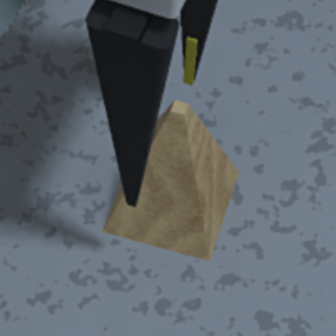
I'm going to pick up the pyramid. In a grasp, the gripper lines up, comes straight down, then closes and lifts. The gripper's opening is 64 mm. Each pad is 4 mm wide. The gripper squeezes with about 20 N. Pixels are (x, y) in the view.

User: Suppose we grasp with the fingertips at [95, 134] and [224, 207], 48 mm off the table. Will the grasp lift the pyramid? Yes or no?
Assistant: No
